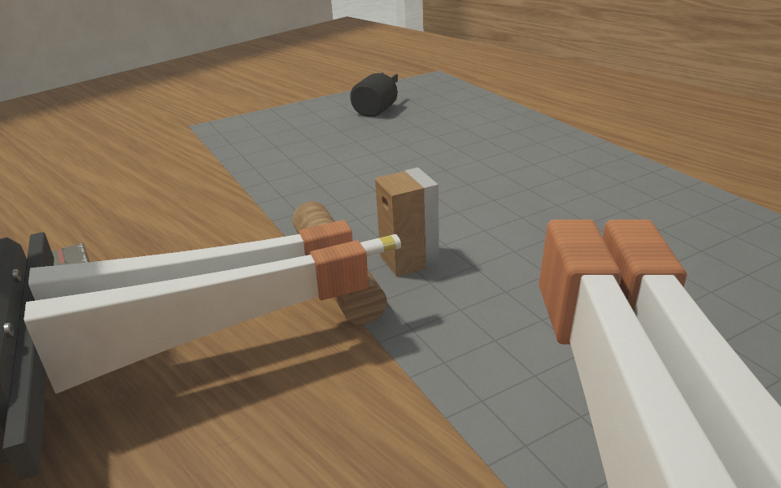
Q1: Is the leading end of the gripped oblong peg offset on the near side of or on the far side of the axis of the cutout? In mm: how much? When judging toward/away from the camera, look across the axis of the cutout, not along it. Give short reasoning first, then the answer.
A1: Tip at (397, 241), cutout at (385, 203)
Gap along the axis ≈ 9.7 mm
Pushed straight in, it lands at (418, 235)
Its miss has a component of 24.1 px to the near side
Scale that way ≈ 0.75 px/mm
Offset = 24.1 / 0.75 = 32.1 mm
Answer: Near side, 32.1 mm
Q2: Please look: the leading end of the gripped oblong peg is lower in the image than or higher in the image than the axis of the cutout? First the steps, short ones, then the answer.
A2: Tip at (397, 241), cutout at (385, 203)
Gap along the axis ≈ 9.7 mm
Pushed straight in, it lands at (418, 235)
Its miss has a component of 39.6 px toward the bottom of the picture
Scale that way ≈ 2.2 px/mm
Offset = 39.6 / 2.2 = 18.0 mm
Answer: Lower
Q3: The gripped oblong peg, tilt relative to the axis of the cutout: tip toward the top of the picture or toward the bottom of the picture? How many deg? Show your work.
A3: Tip at (397, 241)
10 mm back along its center line: (375, 246)
If it were straight, that would be at (376, 246)
The difference has a component of 0.5 px toward the top of the picture
At about 2.37 px/mm, that's 0.5 / 2.37 = 0.2 mm
Its back end leans asin(0.2 / 10) = 1° that way, so its tip points toward the bottom of the picture
Answer: Down, 1°
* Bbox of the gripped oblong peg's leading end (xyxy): [394, 234, 401, 248]
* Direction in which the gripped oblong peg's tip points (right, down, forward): [0.93, -0.23, 0.29]
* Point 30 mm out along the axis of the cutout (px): (325, 217)
